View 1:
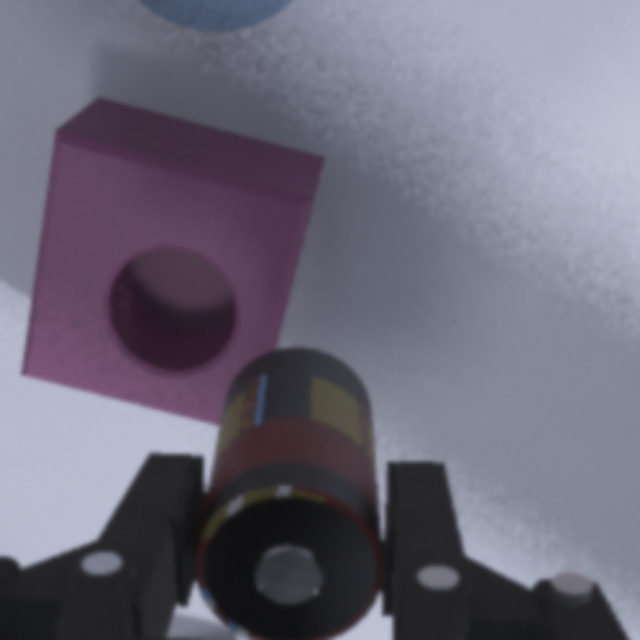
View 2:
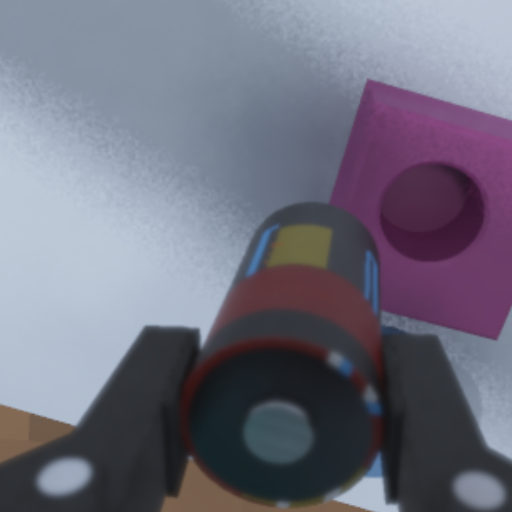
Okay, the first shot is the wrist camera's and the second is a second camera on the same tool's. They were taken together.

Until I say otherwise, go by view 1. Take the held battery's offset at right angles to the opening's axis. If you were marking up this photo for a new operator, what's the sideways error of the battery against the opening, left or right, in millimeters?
Right, 28.8 mm
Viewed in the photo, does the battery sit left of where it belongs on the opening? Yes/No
No
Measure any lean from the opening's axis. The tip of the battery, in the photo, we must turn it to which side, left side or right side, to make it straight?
right
